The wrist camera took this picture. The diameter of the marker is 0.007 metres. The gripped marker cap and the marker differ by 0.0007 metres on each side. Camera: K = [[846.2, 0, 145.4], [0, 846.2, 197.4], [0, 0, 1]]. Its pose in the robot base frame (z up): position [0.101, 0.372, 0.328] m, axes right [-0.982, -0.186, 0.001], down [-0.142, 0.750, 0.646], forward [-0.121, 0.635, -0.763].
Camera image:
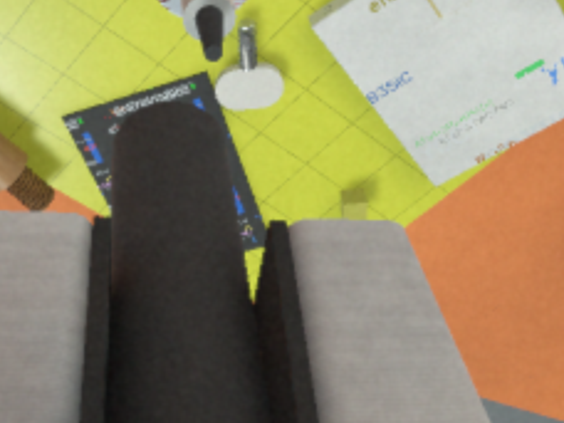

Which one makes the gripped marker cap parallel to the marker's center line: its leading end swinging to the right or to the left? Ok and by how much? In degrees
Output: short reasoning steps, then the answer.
Leading end at [169, 148]
30 mm back along its center line: [186, 389]
If it were straight, that would be at [178, 399]
The difference has a component of 8.9 px to the right
At about 13.98 px/mm, that's 8.9 / 13.98 = 0.6 mm
Its back end leans asin(0.6 / 30) = 1° that way, so its leading end points to the left
Answer: right, 1 degree
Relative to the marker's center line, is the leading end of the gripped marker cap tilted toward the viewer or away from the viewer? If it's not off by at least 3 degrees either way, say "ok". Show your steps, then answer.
If it were straight, the gripped marker cap would be seen about 37° from end-on
It's seen about 35° from end-on
Its back end leans 37 - 35 = 2° toward the viewer, so its leading end points away from the viewer
Answer: ok
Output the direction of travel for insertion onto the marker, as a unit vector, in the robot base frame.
[0.00, 0.00, -1.00]
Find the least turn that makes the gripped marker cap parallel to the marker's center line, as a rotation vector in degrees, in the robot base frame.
[-2, 1, 0]
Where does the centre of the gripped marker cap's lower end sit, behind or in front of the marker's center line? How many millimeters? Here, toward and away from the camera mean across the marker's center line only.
behind, 1.0 mm
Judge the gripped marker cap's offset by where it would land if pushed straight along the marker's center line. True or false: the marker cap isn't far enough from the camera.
False
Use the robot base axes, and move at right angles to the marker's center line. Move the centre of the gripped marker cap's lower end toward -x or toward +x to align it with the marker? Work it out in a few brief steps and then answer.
Move to the right ≈ 5.4 mm, along [-0.96, -0.28, 0.00]
Move away from the viewer ≈ -1.0 mm, along [-0.28, 0.96, 0.00]
x: 5.4 × -0.96 + -1.0 × -0.28 = -4.9 mm
Answer: -x
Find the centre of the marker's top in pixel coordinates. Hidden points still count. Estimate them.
[213, 53]
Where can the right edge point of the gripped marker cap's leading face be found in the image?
[226, 143]
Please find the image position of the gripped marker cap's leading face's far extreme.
[173, 193]
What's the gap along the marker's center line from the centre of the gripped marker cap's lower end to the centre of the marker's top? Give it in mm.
15.5 mm
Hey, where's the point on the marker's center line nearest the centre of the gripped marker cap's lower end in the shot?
[223, 135]
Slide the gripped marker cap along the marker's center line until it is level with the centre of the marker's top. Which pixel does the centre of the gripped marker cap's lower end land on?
[166, 66]
